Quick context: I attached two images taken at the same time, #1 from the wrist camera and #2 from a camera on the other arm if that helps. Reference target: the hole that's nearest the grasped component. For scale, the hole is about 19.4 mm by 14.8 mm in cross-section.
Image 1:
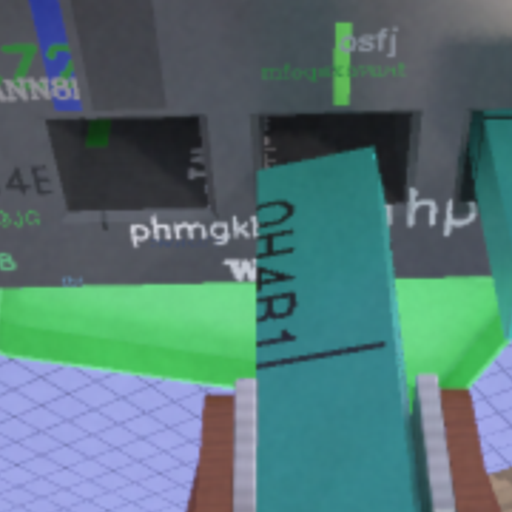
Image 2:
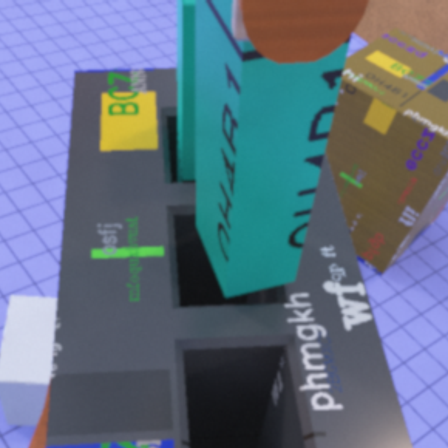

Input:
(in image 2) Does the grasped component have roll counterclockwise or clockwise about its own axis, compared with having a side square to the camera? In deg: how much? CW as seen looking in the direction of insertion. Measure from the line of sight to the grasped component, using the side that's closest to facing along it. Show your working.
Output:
Across its tip, its midline runs from [210, 260] to [276, 245]
Square to the camera, that would run from [208, 250] to [278, 256]
So it's rolled about 23° counterclockwise
So: counterclockwise, 23 degrees
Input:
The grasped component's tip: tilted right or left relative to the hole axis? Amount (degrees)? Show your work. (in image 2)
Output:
Tip at [243, 253]
20 mm back along its center line: [255, 138]
If it were straight, that would be at [259, 138]
The difference has a component of 4.1 px left
At about 8.22 px/mm, that's 4.1 / 8.22 = 0.5 mm
Its tail end leans asin(0.5 / 20) = 1° that way, so its tip points right
So: right, 1 degree
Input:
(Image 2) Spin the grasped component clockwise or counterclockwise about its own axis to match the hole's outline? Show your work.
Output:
Across its tip, its midline runs from [210, 260] to [276, 245]
Matched to the hole, that would run from [208, 255] to [278, 251]
So it's rolled about 12° counterclockwise
So: clockwise
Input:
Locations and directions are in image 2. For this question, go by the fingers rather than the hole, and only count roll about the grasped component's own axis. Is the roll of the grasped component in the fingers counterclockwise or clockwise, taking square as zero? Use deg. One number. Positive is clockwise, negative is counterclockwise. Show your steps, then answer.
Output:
Across its tip, its midline runs from [210, 260] to [276, 245]
Square in the fingers, that would run from [208, 255] to [278, 251]
So it's rolled about 12° counterclockwise
So: -12
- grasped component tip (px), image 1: [323, 189]
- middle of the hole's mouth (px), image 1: [335, 166]
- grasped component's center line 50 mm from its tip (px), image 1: [340, 498]
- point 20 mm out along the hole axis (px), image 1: [342, 273]
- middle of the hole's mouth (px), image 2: [223, 251]
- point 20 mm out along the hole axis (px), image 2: [233, 139]
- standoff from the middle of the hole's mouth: 1.1 mm
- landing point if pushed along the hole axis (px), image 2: [242, 258]
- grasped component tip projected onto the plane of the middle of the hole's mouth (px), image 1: [323, 184]
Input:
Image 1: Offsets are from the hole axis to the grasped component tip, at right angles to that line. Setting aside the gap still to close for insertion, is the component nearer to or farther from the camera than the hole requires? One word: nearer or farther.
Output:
farther
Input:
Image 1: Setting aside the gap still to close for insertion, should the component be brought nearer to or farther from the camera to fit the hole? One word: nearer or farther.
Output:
nearer
